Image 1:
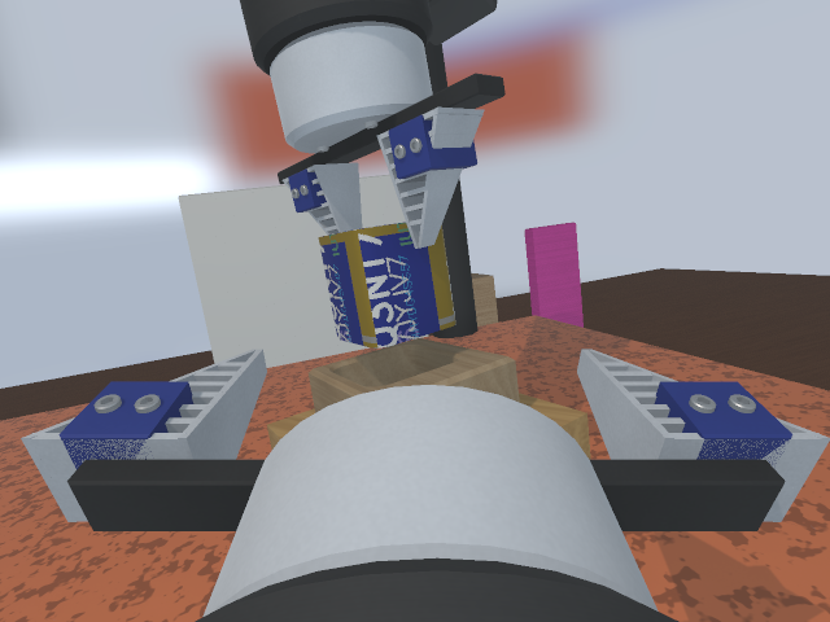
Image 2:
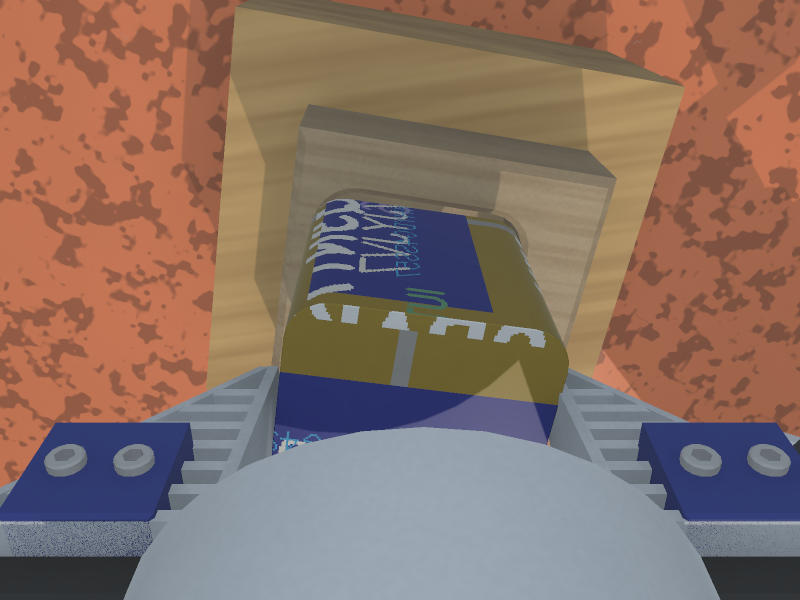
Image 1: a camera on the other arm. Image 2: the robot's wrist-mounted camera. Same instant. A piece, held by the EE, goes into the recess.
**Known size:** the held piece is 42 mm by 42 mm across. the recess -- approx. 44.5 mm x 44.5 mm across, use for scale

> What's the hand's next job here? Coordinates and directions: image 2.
Shift the piece 1.3 mm right and 5.0 mm away from the camera. Then guide it straight in.
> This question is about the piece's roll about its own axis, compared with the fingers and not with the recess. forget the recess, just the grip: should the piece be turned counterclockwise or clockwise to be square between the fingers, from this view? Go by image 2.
counterclockwise
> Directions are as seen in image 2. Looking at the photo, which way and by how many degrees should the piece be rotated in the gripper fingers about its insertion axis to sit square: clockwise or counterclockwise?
counterclockwise, 9°
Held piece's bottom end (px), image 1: (395, 331)
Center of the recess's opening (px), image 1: (393, 362)
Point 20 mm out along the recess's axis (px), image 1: (387, 318)
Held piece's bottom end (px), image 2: (404, 304)
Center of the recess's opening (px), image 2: (409, 299)
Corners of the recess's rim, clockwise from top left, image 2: (324, 189), (529, 221), (484, 395), (299, 370)
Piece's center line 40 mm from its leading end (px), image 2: (410, 415)
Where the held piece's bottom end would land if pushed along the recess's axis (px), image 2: (402, 279)
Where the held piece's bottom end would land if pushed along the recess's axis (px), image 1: (399, 358)
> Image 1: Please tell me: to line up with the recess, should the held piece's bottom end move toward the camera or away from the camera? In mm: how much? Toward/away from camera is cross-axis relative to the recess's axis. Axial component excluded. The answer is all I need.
Toward, 4.4 mm
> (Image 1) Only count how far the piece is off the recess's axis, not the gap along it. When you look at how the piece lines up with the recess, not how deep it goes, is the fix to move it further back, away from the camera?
No
